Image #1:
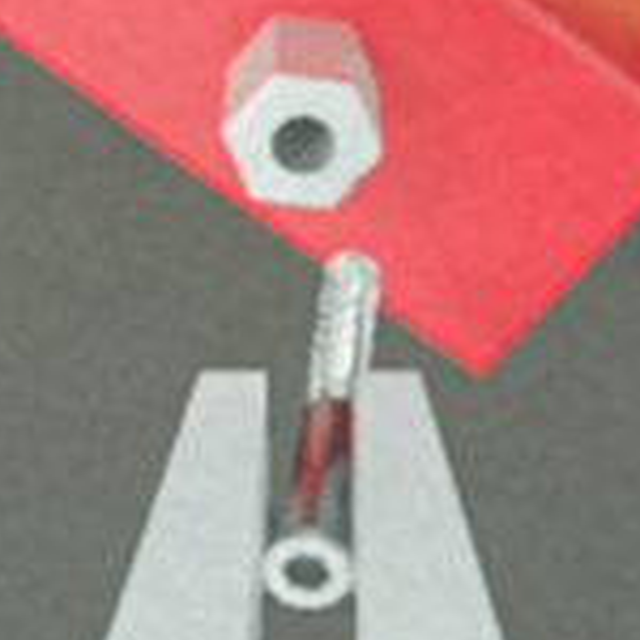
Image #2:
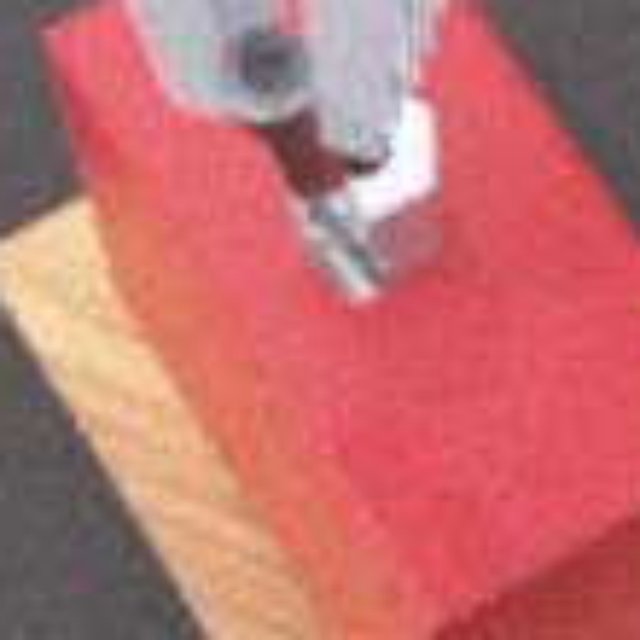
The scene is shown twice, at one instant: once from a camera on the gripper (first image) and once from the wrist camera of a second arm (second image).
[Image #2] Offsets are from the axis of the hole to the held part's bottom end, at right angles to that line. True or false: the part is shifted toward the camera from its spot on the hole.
True

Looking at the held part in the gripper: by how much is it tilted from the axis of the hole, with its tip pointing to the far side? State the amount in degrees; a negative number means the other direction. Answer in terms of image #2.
1
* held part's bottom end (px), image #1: [353, 274]
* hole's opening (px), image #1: [303, 145]
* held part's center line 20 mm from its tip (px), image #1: [326, 446]
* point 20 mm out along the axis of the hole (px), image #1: [303, 285]
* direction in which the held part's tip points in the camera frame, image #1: [0.10, -0.42, 0.90]
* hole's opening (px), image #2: [358, 146]
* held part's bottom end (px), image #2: [360, 276]
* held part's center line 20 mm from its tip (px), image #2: [304, 154]
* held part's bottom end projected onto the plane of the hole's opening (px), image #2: [361, 286]
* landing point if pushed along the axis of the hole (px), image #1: [352, 262]

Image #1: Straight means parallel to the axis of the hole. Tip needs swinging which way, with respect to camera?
Away from the camera.

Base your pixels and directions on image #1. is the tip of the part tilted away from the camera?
no
